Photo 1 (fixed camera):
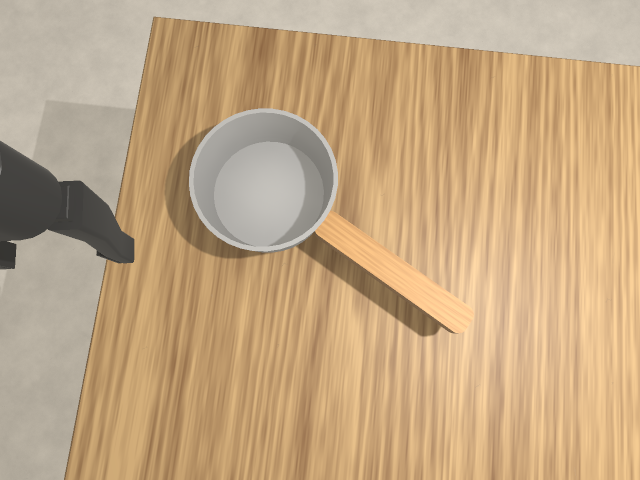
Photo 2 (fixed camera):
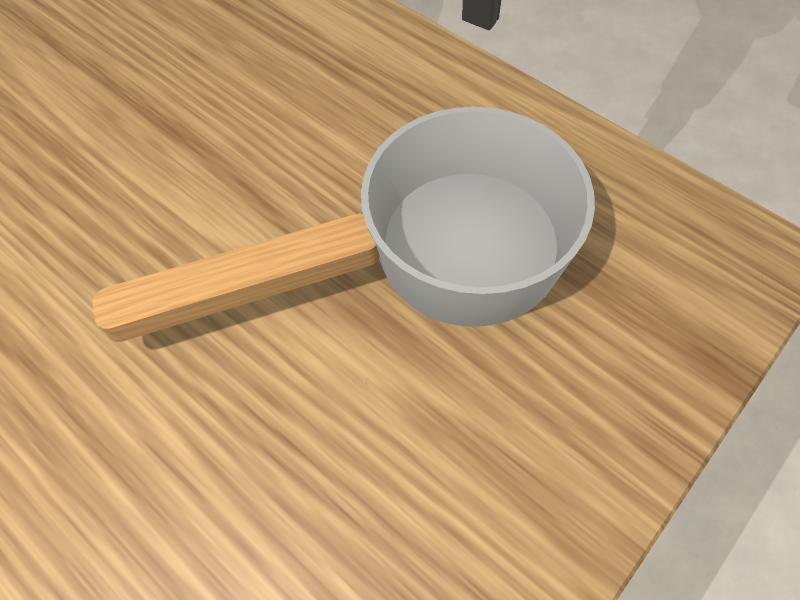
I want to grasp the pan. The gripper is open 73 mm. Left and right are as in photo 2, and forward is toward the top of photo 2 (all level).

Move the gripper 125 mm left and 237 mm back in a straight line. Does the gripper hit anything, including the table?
No
